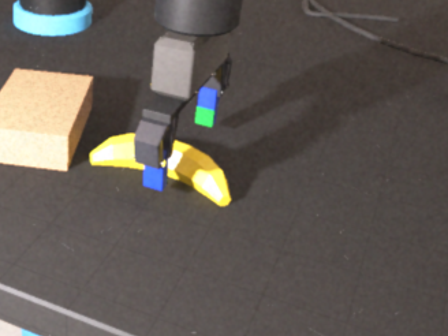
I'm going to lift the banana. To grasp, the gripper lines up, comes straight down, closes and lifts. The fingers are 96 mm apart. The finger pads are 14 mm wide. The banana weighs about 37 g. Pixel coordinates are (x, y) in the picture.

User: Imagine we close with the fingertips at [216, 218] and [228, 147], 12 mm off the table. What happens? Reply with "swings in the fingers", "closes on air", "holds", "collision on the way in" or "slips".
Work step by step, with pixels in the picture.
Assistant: Way in: clear.
The fingers overlap it by 8 mm from their tips.
They meet a corner or a slope.
That's too steep for friction to hold.
Answer: slips
